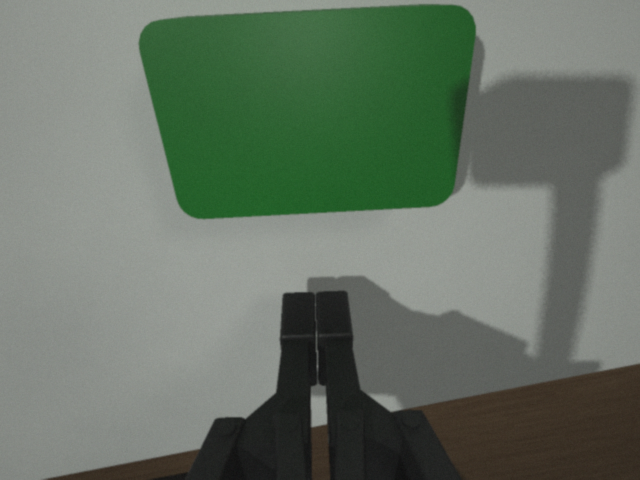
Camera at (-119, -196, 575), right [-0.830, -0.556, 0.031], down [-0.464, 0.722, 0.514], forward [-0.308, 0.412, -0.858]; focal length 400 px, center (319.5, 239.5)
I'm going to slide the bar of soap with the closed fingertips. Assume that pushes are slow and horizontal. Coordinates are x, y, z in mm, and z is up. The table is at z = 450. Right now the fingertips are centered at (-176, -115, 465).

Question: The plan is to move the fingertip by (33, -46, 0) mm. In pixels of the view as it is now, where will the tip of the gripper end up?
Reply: (310, 168)

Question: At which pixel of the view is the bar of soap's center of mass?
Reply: (311, 114)

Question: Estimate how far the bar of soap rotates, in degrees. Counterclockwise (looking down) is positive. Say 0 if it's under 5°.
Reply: 0

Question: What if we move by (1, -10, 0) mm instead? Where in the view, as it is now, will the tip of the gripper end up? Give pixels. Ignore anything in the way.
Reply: (329, 296)

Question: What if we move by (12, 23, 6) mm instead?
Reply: (254, 355)

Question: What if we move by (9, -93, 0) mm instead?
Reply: (485, 73)
